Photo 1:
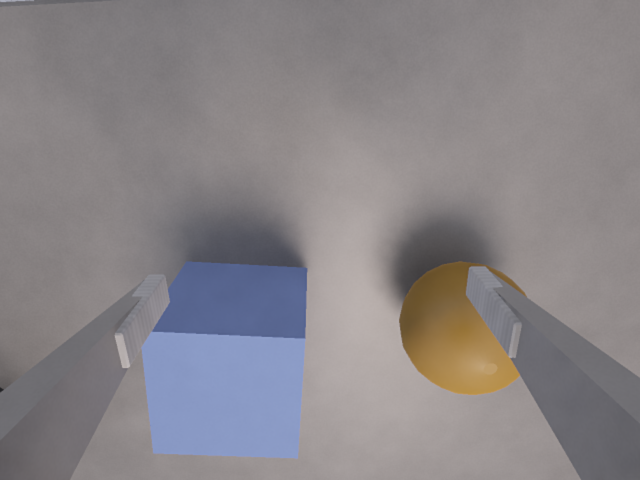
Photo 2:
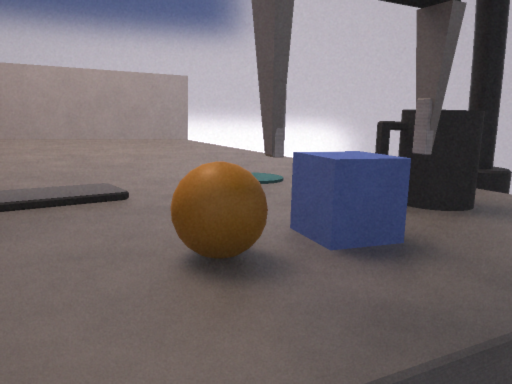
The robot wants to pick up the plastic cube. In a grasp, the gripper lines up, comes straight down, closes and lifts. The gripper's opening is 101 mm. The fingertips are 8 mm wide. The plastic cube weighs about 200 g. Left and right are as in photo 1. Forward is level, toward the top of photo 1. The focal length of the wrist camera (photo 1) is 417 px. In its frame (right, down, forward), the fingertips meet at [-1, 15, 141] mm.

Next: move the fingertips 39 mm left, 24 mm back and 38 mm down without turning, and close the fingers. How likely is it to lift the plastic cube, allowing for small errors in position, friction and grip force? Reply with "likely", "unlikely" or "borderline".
borderline

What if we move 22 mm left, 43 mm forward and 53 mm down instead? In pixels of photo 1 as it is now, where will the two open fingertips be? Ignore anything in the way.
[142, 136] and [385, 131]

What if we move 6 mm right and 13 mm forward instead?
[182, 254] and [491, 246]

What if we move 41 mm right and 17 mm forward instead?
[288, 240] and [599, 232]

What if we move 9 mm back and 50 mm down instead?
[206, 252] and [426, 247]

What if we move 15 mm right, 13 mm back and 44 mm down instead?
[236, 266] and [461, 260]
